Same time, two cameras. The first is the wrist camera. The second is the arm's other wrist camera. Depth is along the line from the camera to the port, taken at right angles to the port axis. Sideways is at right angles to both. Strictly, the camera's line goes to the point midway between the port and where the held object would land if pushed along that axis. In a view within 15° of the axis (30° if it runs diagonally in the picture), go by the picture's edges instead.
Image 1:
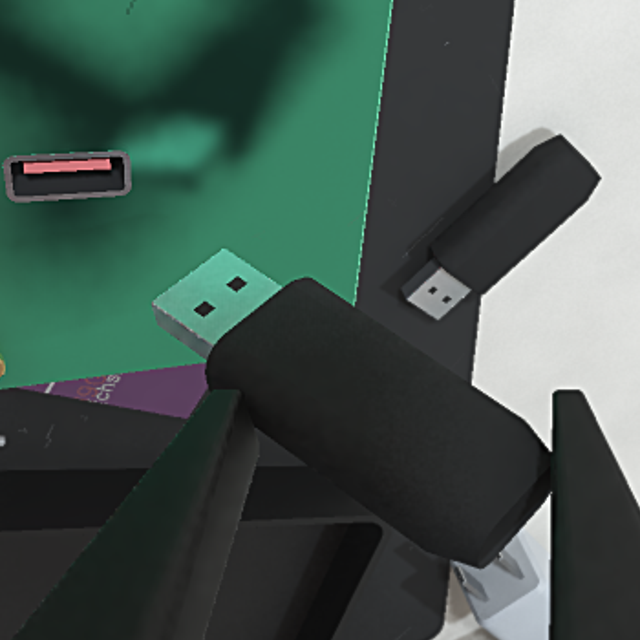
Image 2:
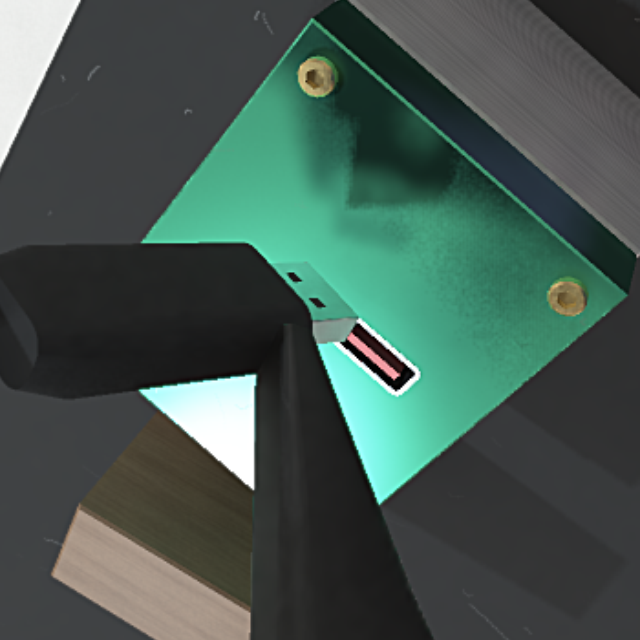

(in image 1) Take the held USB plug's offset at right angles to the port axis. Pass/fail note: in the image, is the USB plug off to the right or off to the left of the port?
Off to the right
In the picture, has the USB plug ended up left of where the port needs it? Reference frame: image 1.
No
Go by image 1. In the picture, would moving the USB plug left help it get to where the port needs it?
Yes
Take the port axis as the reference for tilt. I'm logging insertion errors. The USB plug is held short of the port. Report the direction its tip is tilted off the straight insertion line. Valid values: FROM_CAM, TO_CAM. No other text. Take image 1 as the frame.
TO_CAM
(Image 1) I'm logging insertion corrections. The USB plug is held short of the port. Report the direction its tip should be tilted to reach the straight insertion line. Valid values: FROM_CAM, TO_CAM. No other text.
FROM_CAM
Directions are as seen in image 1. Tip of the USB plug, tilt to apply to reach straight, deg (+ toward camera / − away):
-7°
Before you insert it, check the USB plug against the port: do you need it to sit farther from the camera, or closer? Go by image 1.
Closer
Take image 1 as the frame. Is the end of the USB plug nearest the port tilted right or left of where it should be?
left
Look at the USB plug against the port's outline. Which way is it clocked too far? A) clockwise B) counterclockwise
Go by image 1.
B
